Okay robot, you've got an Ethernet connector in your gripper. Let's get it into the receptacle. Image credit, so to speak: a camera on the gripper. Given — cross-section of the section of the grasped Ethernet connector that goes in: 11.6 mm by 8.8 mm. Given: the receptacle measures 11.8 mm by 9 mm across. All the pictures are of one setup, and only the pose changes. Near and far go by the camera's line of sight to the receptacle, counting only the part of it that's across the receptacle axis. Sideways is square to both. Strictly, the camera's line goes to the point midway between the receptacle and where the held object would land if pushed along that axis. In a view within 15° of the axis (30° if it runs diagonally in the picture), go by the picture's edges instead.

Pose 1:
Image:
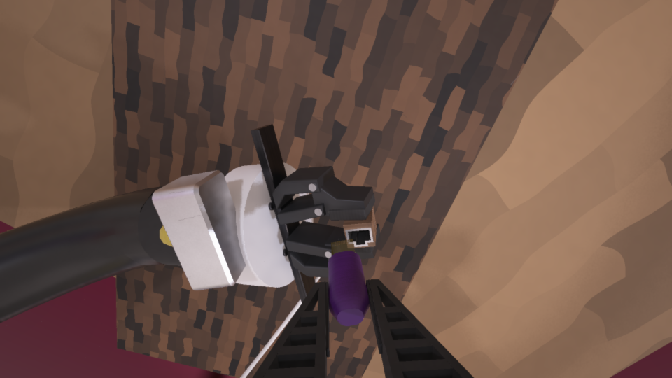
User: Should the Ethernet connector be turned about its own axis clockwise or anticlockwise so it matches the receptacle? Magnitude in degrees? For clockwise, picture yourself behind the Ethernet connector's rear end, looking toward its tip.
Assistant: 1° anticlockwise

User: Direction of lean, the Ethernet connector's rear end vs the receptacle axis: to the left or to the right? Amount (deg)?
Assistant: 10° right

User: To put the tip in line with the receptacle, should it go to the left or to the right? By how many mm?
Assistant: 7.6 mm right
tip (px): (342, 245)
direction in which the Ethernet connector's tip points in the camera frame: [-0.03, -0.33, 0.94]
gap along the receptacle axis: 5.9 mm

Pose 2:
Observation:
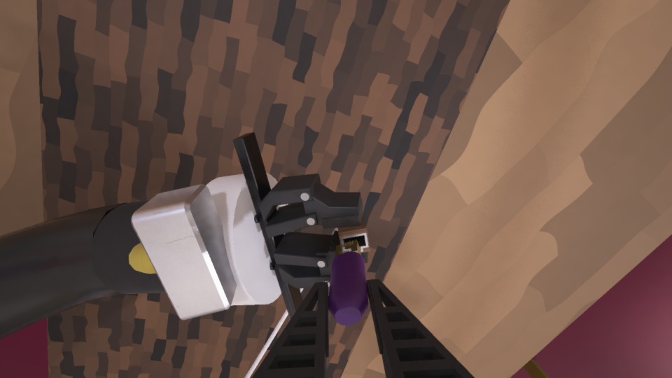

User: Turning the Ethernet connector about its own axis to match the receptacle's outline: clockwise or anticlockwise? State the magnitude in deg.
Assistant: 9° clockwise

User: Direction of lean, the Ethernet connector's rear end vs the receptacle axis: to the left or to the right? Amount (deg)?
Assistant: 4° left

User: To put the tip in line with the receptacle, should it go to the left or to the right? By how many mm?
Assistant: 3.8 mm right
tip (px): (348, 247)
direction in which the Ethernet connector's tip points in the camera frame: [0.04, -0.30, 0.95]
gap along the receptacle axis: 3.4 mm

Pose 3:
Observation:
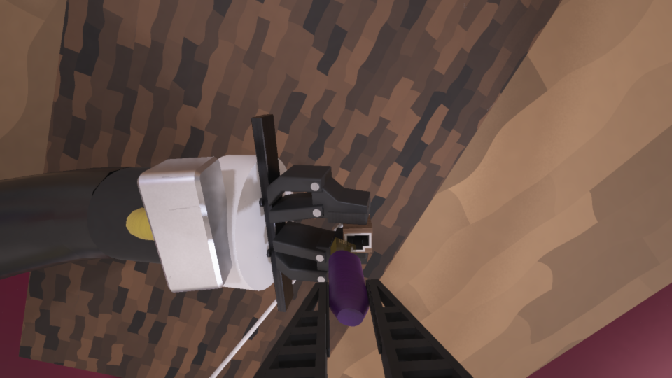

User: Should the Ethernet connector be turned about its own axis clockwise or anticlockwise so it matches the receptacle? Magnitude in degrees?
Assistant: 27° anticlockwise

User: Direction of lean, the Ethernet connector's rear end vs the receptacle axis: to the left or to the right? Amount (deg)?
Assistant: 3° right

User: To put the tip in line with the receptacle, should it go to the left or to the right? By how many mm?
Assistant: 8.2 mm right
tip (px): (342, 245)
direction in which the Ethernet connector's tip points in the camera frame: [-0.03, -0.33, 0.94]
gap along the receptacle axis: 0.5 mm

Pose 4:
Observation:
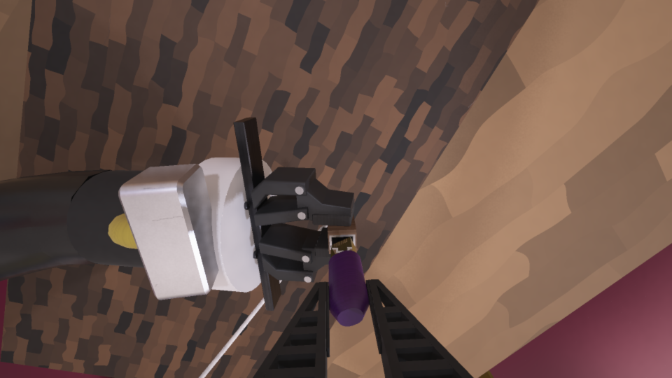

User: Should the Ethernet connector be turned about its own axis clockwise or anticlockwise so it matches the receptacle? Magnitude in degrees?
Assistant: 23° clockwise

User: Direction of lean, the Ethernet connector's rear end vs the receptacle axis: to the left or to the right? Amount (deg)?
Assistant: 0°

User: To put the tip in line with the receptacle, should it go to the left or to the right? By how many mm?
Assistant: 0.0 mm
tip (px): (342, 245)
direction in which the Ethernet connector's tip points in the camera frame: [-0.03, -0.33, 0.94]
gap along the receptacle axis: 3.7 mm

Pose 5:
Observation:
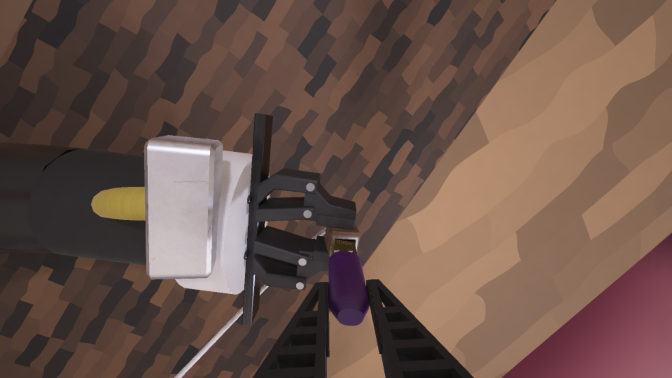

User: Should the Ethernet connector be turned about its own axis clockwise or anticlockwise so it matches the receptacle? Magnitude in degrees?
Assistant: 3° anticlockwise

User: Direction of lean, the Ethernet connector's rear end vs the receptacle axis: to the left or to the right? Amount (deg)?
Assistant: 9° left

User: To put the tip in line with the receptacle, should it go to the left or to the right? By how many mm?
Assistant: 1.2 mm right
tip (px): (342, 245)
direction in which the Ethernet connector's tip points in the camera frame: [-0.03, -0.33, 0.94]
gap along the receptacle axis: 3.3 mm

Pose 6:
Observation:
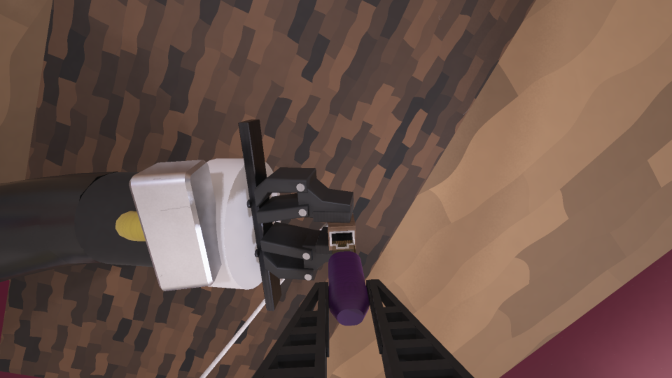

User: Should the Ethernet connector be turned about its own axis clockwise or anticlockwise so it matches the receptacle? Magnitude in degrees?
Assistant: 0°

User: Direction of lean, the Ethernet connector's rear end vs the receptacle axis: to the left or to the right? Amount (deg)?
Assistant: 0°

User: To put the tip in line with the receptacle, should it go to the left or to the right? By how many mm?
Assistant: 0.0 mm
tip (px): (342, 245)
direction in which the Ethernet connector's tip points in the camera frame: [-0.03, -0.33, 0.94]
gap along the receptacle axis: 8.1 mm

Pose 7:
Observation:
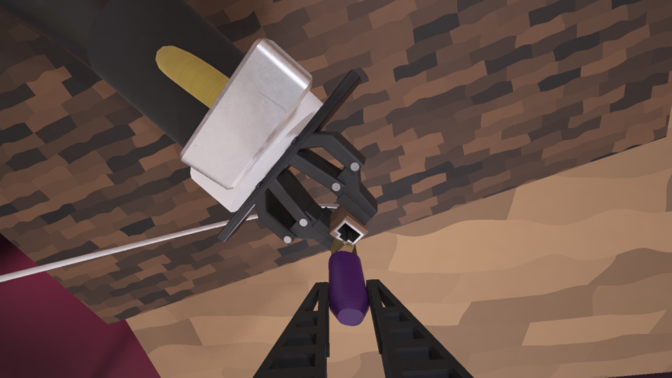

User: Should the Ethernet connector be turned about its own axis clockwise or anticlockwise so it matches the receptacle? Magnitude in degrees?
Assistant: 25° clockwise

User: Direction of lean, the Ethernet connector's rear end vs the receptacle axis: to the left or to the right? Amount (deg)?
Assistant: 2° right

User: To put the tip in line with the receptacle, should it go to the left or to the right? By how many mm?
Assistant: 3.7 mm right
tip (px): (342, 245)
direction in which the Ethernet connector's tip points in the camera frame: [-0.03, -0.33, 0.94]
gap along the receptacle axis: 6.6 mm

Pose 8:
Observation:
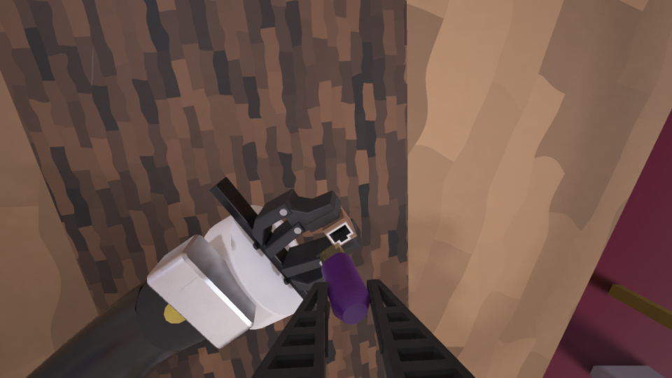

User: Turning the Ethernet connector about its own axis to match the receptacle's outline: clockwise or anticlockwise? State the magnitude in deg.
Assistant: 1° clockwise

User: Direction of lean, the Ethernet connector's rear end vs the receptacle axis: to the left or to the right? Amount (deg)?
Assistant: 6° right

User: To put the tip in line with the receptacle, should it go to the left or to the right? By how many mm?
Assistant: 6.9 mm right
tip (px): (331, 251)
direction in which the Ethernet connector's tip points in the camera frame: [-0.19, -0.24, 0.95]
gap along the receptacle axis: 21.7 mm
